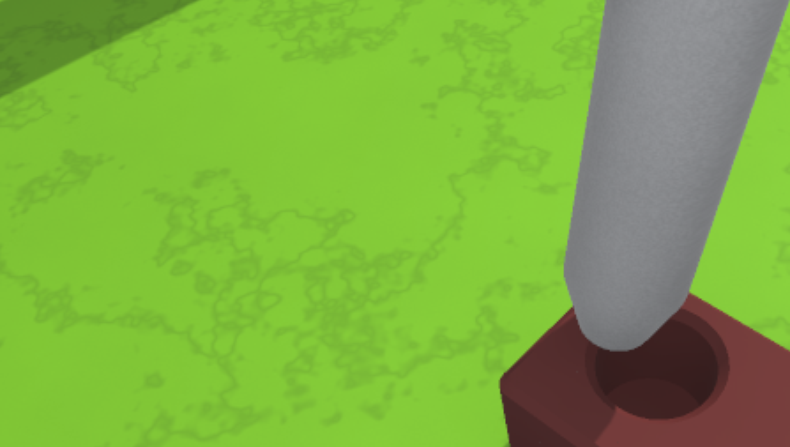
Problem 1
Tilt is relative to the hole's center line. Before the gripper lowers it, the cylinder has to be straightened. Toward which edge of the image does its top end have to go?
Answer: Left
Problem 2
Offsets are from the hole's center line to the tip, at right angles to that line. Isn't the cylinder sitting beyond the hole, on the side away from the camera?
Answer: Yes
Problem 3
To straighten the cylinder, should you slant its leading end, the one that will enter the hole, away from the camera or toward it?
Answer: away
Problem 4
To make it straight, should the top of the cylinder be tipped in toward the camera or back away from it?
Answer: It should be tipped 1.9 degrees in toward the camera.
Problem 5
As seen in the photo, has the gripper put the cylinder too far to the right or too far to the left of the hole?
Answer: It has put it too far to the left.
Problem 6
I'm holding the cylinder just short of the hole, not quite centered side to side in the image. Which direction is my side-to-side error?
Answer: Leftward.
